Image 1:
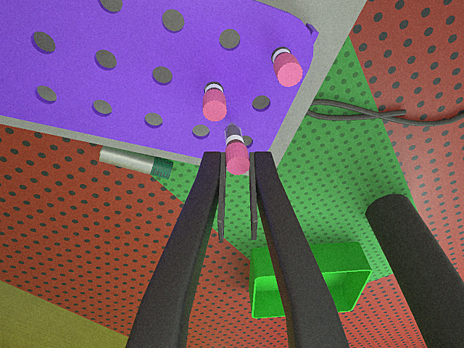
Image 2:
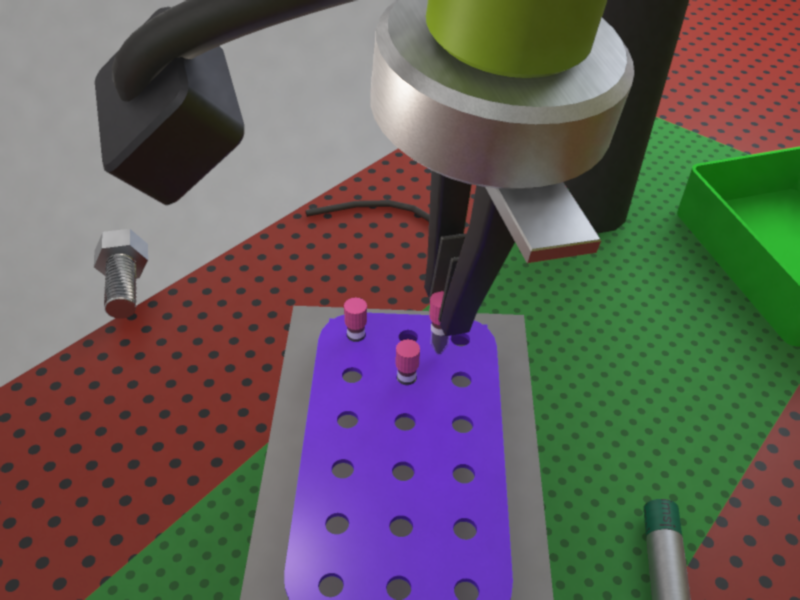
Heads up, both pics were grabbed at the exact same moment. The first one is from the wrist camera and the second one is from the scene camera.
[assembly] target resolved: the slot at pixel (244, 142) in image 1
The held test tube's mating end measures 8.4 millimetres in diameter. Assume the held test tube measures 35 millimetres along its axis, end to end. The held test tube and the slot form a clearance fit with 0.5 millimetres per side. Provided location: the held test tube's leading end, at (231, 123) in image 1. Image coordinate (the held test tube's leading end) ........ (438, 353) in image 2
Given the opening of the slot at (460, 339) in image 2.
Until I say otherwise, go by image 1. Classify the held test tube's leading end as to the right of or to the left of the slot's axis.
Left
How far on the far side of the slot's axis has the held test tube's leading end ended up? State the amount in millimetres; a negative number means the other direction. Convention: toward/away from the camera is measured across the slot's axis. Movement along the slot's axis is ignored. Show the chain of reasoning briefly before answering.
Image 1: tip at (231, 123), slot at (244, 142)
Image 2: tip at (438, 353), slot at (460, 339)
Let g be the gap along the axis, d the offset away from image 1's camera, and s the offset to the right in image 1
s ≈ -5.6 mm
In image 1 it looks -10.8 mm out along the axis: 0.59 g + 0.81 d + 0.02 s = -10.8
In image 2 it looks -9.1 mm across the axis (right is positive): 0.85 d - 0.52 s = -9.1
Solving: g = 1.3 mm, d = -14.1 mm
Final answer: -14.1
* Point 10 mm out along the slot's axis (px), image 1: (246, 153)
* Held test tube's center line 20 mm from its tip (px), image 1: (235, 146)
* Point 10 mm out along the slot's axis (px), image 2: (462, 324)
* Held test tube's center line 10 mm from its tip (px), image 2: (439, 339)
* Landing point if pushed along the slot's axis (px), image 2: (438, 355)
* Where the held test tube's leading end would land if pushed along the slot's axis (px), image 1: (231, 122)
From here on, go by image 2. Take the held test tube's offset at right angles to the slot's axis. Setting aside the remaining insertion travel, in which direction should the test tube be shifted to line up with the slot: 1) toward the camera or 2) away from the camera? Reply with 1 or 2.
2
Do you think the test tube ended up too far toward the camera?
Yes
